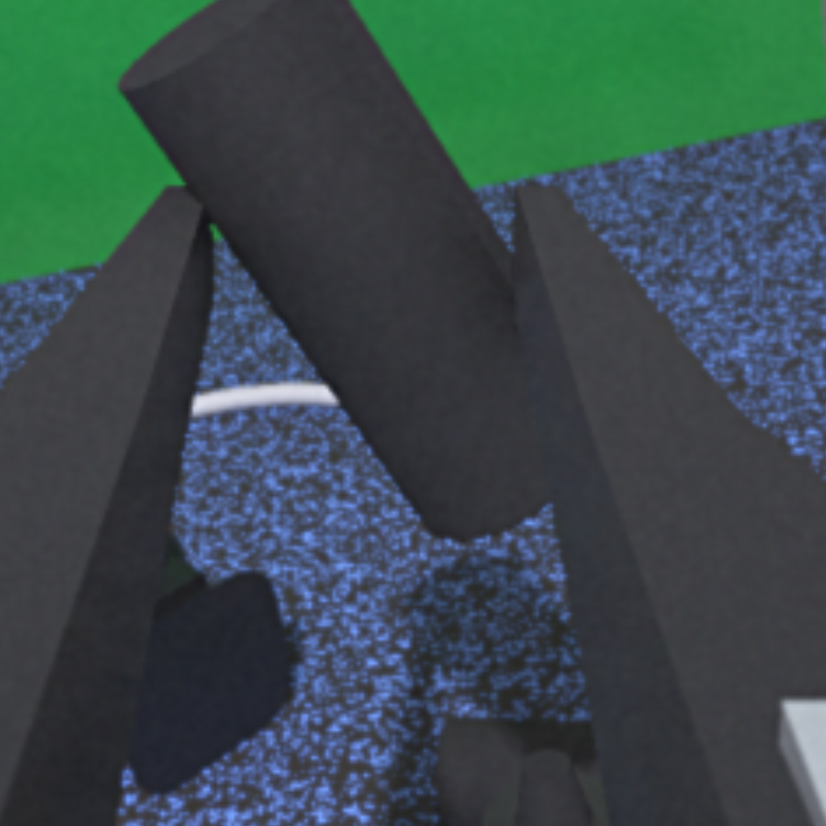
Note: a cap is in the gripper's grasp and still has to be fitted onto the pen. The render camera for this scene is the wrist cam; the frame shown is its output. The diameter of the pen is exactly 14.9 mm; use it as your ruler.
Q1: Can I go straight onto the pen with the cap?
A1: No. Swing the cap's tail end 24° to the right, pivoting on its leading end. Shift the cap 0.0141 m nearer to the camera. Then push it straight on.
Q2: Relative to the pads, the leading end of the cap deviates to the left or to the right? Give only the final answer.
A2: right
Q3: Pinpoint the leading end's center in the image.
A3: (511, 472)
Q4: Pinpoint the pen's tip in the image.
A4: (546, 765)
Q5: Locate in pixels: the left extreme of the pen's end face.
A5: (522, 767)
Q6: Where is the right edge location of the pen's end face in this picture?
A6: (570, 762)
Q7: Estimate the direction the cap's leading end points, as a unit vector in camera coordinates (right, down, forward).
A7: [0.53, 0.80, 0.28]
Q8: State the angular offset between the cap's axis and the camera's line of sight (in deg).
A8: 63
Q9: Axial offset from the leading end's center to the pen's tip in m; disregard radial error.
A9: 0.0230 m
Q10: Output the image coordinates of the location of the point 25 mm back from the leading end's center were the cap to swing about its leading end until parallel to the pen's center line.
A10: (478, 231)
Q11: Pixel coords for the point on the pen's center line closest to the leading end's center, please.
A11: (516, 548)
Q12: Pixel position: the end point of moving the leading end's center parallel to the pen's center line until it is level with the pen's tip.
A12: (538, 674)
